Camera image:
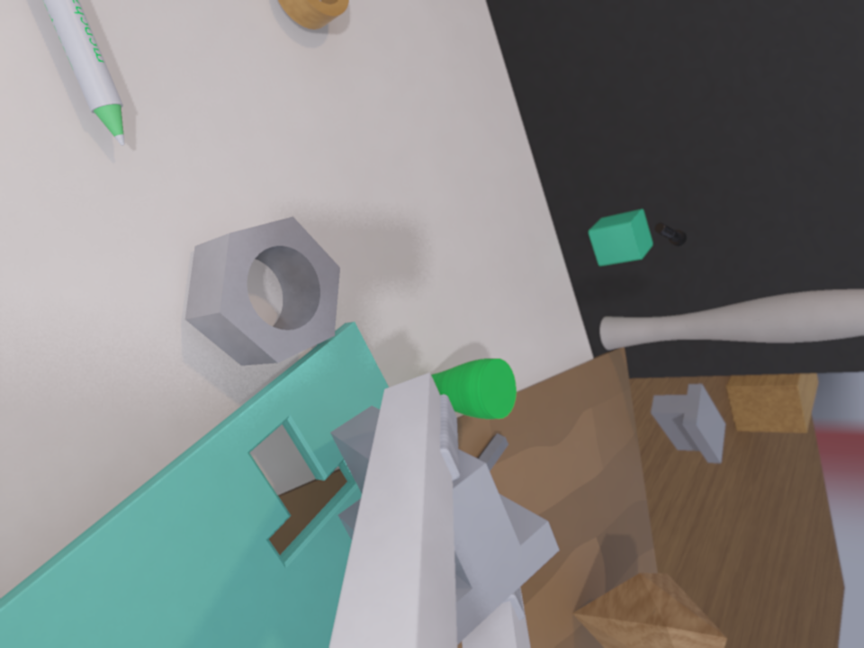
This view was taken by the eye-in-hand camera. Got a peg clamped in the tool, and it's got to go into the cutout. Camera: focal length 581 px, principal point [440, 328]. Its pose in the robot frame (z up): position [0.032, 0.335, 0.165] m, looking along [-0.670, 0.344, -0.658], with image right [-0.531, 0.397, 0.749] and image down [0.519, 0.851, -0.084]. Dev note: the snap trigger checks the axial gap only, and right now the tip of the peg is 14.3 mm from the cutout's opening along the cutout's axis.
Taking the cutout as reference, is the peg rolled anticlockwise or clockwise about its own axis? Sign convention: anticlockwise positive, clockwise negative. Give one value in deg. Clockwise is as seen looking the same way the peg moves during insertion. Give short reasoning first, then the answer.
Across its tip, its midline runs from [327, 495] to [416, 433]
Matched to the cutout, that would run from [328, 497] to [415, 431]
So it's rolled about 3° clockwise
Answer: -3
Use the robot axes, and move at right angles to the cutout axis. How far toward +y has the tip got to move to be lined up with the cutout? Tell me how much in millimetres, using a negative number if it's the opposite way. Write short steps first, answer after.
Move toward the bottom of the picture ≈ 7.2 mm, along [0.73, 0.68, 0.00]
Move further from the camera ≈ -15.2 mm, along [-0.68, 0.73, 0.00]
y: 7.2 × 0.68 + -15.2 × 0.73 = -6.2 mm
Answer: -6.2
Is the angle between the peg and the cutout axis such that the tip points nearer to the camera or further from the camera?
further
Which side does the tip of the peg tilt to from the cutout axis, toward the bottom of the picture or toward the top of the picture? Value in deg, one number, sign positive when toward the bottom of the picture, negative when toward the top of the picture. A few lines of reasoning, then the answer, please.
Tip at [373, 463]
50 mm back along its center line: [468, 529]
If it were straight, that would be at [512, 477]
The difference has a component of 56.6 px toward the bottom of the picture
At about 4.46 px/mm, that's 56.6 / 4.46 = 12.7 mm
Its rear end leans asin(12.7 / 50) = 15° that way, so its tip points toward the top of the picture
Answer: -15
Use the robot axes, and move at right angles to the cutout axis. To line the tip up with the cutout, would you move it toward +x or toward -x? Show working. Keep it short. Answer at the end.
Move toward the bottom of the picture ≈ 7.2 mm, along [0.73, 0.68, 0.00]
Move further from the camera ≈ -15.2 mm, along [-0.68, 0.73, 0.00]
x: 7.2 × 0.73 + -15.2 × -0.68 = 15.6 mm
Answer: +x
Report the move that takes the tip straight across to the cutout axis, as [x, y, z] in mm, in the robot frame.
[15.6, -6.2, 0.0]
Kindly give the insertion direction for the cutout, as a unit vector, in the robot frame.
[0.00, 0.00, -1.00]
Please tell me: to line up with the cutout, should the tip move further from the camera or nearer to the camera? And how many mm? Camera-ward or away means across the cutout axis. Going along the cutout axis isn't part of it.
15.2 mm nearer
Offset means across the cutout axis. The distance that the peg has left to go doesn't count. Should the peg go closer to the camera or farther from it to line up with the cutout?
Closer
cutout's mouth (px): [298, 479]
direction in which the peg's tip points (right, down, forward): [-0.53, -0.10, 0.84]
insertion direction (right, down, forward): [-0.75, 0.08, 0.66]
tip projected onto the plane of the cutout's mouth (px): [342, 460]
